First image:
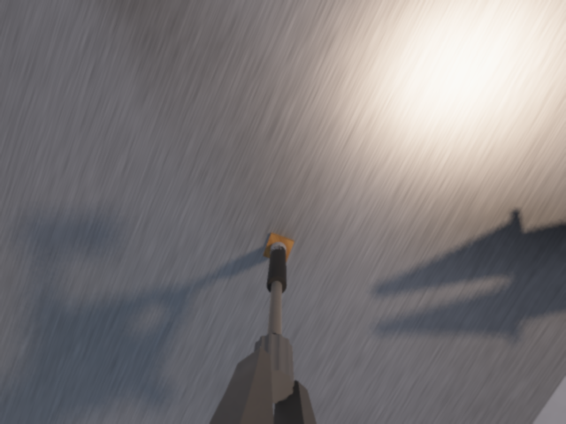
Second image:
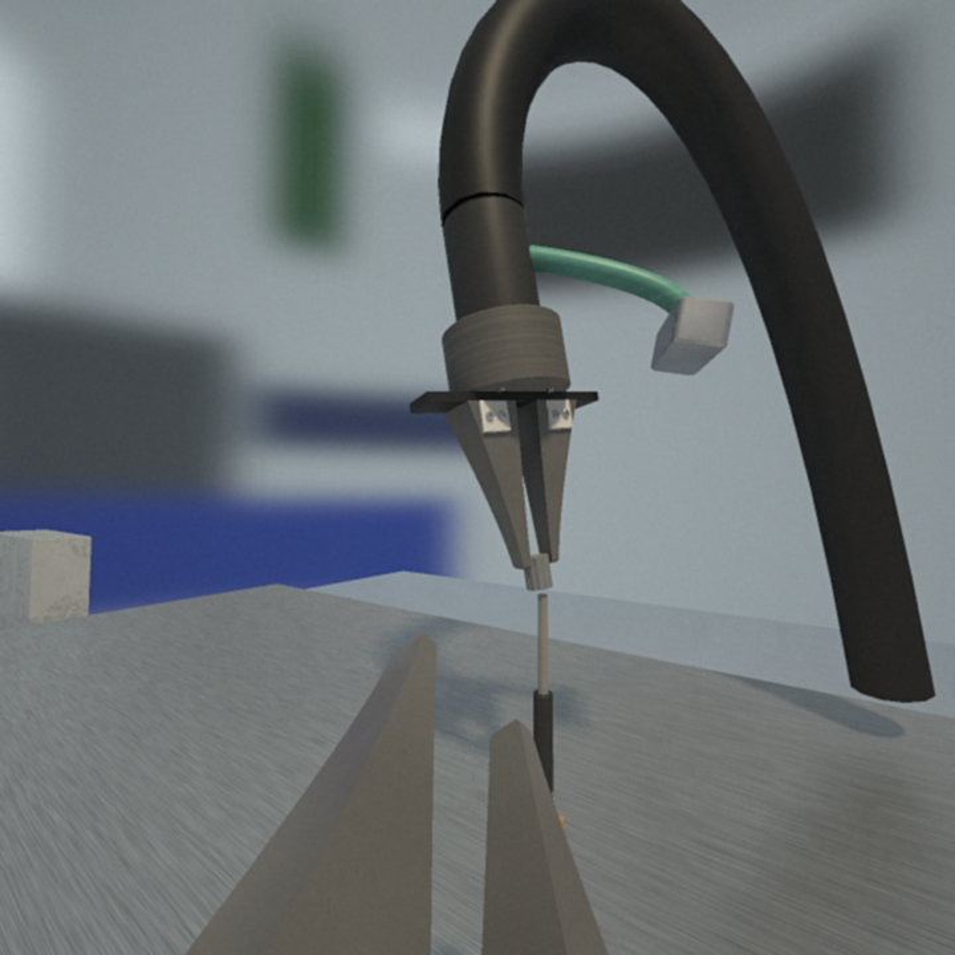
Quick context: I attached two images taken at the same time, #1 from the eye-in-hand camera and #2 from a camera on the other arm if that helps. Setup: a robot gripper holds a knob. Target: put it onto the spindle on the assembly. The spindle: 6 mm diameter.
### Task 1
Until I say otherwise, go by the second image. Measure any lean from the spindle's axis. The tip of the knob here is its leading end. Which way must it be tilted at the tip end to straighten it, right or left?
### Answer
left
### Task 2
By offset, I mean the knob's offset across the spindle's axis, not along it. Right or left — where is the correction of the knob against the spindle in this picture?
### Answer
Right
